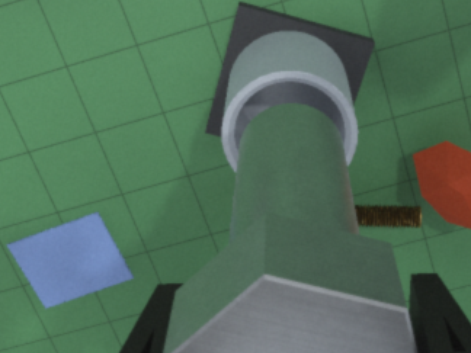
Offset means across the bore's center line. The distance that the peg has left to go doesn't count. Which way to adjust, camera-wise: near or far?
Far.

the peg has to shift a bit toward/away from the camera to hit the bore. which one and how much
away, 7 mm

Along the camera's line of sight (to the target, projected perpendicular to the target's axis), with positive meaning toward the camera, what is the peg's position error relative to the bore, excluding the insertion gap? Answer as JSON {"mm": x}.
{"mm": 7}
